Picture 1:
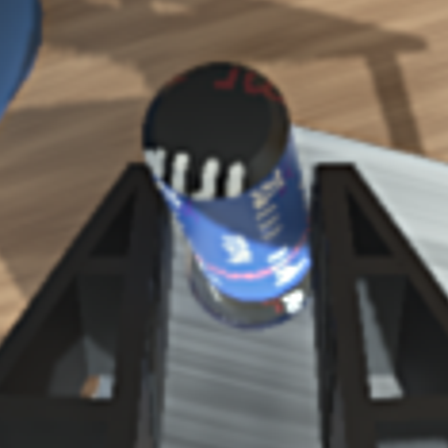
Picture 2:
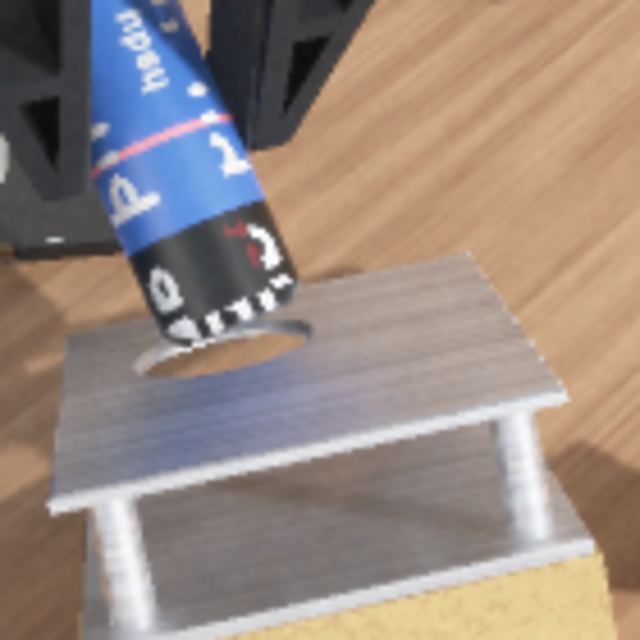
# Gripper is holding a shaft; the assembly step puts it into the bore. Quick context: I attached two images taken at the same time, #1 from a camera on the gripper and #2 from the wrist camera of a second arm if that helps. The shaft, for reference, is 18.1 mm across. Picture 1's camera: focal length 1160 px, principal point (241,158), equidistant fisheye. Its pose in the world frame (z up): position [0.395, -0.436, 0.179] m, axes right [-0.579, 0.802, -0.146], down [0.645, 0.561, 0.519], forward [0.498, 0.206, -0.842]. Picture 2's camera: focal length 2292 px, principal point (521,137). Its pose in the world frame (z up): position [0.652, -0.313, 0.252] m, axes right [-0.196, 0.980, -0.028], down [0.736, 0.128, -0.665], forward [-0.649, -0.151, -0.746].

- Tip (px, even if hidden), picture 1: (265,269)
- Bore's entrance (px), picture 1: (252,262)
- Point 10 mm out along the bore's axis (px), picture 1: (252,261)
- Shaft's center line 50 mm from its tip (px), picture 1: (217,134)
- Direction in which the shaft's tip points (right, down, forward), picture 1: [0.13, 0.41, 0.90]
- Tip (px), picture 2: (238,324)
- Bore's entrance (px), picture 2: (223,347)
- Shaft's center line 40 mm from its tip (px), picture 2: (107,22)
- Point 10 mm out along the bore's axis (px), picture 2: (207,267)
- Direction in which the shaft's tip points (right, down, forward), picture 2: [0.40, 0.91, -0.07]
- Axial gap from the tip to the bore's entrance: 2.5 mm
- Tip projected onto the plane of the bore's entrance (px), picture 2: (242,344)
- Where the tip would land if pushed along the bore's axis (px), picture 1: (264,269)
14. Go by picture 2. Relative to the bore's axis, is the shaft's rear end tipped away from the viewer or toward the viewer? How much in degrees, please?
Away, 16°
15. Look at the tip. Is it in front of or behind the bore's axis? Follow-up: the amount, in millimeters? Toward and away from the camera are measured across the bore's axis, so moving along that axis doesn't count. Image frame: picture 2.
In front, 0.6 mm
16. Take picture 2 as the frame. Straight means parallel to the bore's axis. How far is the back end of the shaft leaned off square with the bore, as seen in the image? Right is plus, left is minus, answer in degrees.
-12°
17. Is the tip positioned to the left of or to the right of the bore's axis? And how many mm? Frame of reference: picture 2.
Right, 2.2 mm
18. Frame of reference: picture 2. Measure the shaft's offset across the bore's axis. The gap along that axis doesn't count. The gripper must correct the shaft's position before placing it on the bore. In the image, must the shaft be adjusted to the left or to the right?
To the left
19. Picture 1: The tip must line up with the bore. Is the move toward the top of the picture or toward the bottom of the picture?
Up
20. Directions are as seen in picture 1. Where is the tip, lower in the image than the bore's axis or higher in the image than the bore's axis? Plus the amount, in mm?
Lower, 1.1 mm
